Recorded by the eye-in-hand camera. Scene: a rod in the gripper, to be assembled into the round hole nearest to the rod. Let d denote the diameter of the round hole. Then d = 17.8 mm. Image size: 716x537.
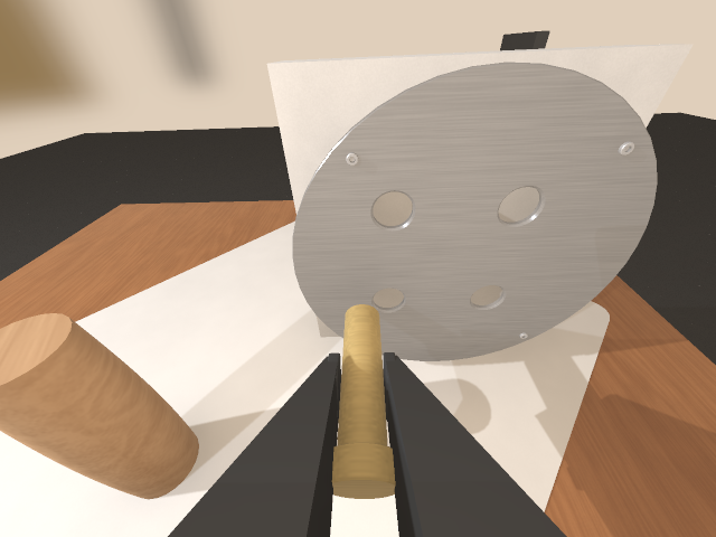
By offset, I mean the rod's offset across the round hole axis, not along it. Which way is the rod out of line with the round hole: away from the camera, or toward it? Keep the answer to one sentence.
It is out of line toward the camera.
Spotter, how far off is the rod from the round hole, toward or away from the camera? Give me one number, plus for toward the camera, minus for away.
+7.2 mm
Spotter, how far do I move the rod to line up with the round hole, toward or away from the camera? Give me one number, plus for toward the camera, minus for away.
-7.2 mm
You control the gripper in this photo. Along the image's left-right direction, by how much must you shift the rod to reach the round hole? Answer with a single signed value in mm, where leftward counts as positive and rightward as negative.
-14.7 mm
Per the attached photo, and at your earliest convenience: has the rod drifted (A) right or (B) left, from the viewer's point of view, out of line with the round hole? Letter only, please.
B
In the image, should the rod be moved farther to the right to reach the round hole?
Yes
